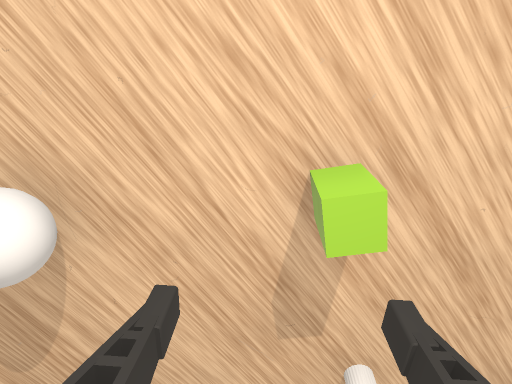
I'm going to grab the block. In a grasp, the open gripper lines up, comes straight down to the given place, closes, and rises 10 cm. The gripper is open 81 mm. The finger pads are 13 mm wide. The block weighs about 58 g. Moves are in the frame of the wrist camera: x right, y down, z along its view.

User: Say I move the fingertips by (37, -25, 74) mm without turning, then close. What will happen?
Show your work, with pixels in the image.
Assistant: Open fingertips: (265, 220) and (392, 227)
Their height above the table: 27 mm
Way in: clear.
The fingers overlap it by 24 mm from their tips.
Width at the pads: 34 mm
Once gripped, the pads press on it head-on.
Weight: about 58 g
Center of mass: (344, 206), 14 mm horizontally from the middle of where it's gripped
The pads can hold that.
Answer: It's held firmly, and lifts cleanly.
